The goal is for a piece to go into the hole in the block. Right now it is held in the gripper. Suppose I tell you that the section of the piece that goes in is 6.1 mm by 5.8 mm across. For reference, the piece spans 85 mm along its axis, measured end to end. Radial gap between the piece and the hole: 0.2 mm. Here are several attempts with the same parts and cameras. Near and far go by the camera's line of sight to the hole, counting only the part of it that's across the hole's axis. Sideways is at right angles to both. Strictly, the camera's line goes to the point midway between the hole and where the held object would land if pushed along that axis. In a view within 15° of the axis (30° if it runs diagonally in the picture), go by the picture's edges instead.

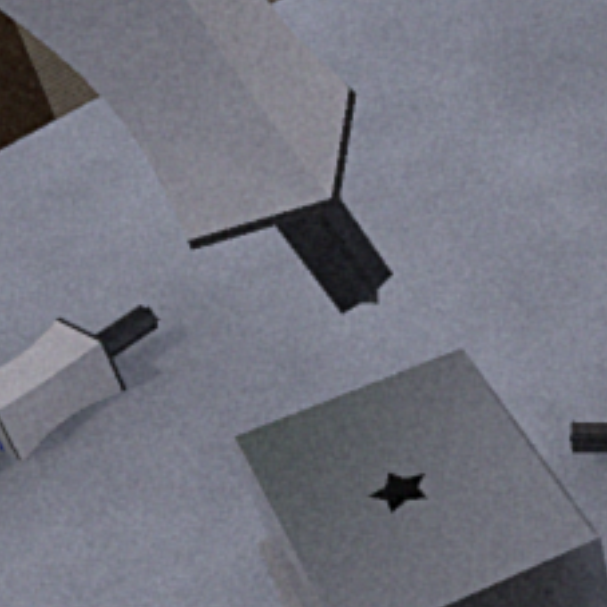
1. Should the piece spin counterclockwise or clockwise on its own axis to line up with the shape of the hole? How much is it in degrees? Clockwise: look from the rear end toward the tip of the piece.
counterclockwise, 28 degrees
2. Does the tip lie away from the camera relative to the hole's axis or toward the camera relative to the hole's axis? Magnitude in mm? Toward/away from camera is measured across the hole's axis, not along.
toward, 6 mm
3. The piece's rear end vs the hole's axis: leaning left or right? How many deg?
left, 15 degrees

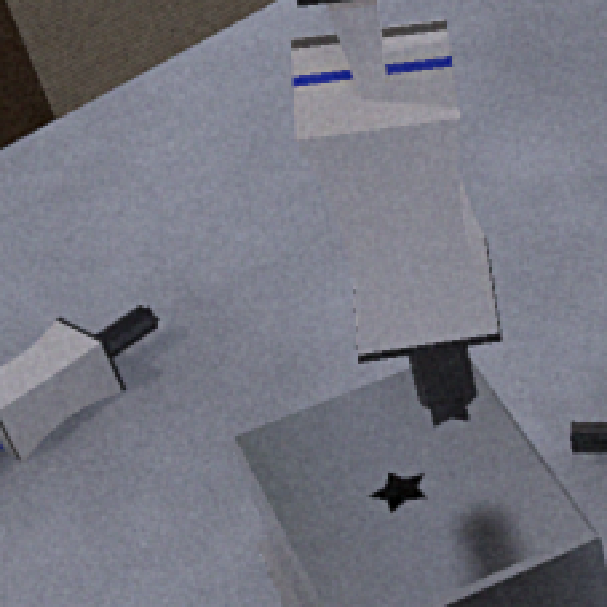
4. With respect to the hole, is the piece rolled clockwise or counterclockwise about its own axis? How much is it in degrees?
clockwise, 18 degrees
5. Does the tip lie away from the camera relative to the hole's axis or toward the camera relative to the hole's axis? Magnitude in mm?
away, 1 mm
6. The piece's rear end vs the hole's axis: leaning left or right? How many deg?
right, 1 degree

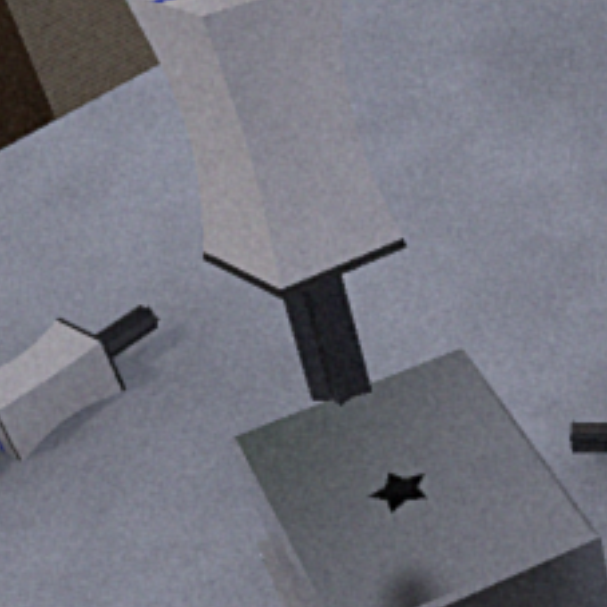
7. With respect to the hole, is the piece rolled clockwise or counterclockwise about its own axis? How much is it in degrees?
counterclockwise, 15 degrees
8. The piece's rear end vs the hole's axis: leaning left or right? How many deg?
right, 2 degrees

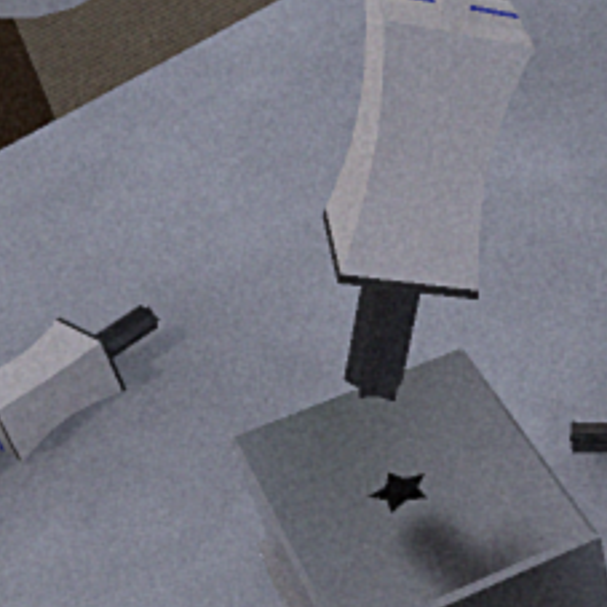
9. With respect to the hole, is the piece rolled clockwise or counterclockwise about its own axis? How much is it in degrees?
clockwise, 13 degrees
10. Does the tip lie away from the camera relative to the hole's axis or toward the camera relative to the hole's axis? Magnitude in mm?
away, 4 mm
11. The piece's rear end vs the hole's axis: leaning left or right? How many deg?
right, 24 degrees

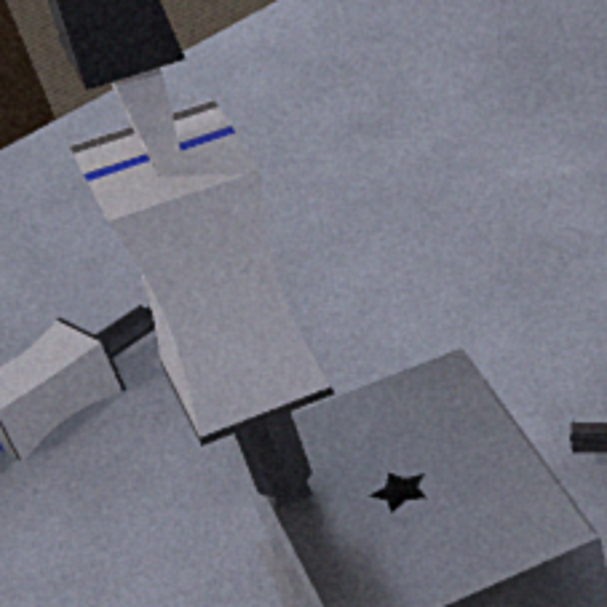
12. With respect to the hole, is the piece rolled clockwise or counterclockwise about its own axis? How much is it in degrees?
0 degrees
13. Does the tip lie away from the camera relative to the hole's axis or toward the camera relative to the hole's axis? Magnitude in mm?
away, 5 mm
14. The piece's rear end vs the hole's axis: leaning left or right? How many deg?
0 degrees

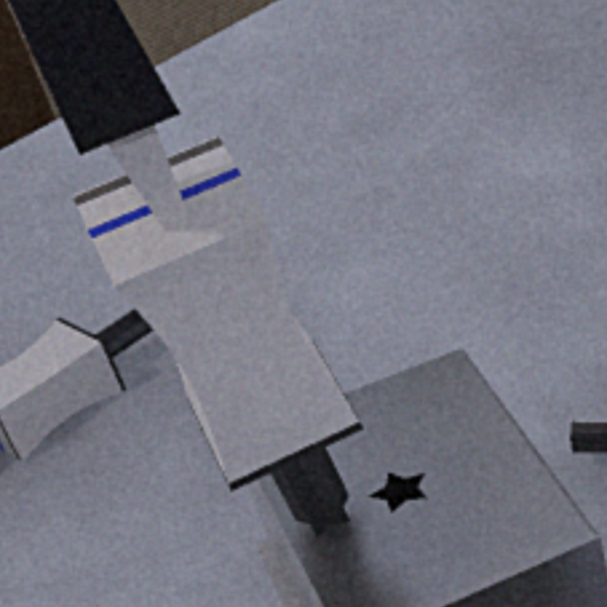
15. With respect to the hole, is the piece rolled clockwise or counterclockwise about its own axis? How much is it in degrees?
clockwise, 1 degree
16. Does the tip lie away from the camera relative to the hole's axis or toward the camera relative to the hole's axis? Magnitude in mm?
toward, 1 mm
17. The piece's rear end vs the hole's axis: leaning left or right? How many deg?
left, 5 degrees

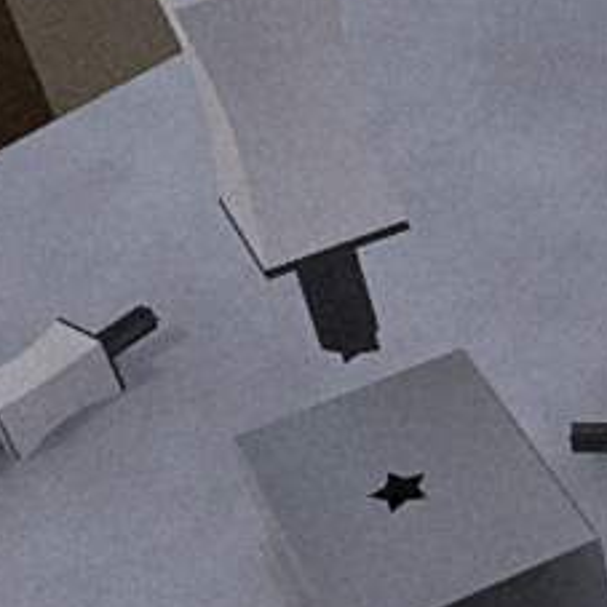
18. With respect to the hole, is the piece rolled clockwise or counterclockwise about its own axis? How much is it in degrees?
0 degrees
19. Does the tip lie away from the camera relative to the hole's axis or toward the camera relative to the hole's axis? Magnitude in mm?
0 mm
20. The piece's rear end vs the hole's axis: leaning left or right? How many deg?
0 degrees

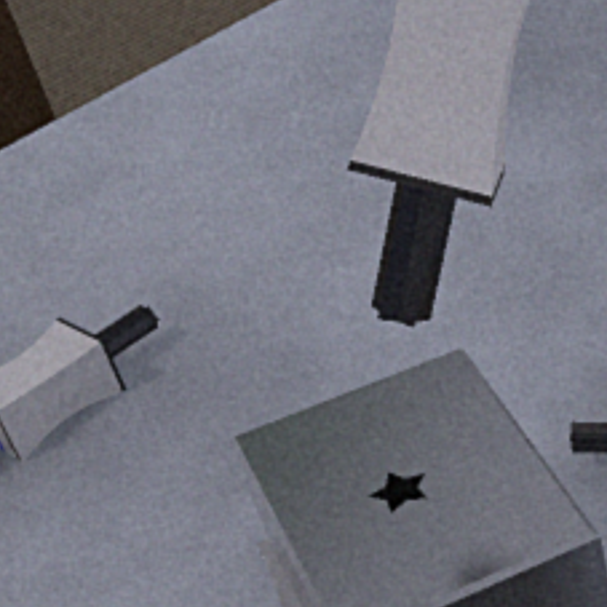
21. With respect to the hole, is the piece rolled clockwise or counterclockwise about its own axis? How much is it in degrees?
clockwise, 28 degrees
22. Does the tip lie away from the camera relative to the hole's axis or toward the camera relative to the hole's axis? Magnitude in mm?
away, 3 mm
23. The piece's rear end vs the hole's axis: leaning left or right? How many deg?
right, 26 degrees
